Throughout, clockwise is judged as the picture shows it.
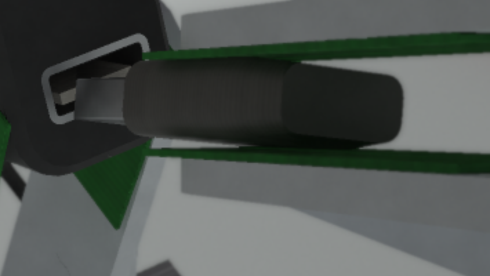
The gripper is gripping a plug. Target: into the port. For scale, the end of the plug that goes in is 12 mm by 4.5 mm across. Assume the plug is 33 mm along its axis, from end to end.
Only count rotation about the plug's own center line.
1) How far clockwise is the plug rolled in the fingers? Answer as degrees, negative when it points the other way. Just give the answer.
+6

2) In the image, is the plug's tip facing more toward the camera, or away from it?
away
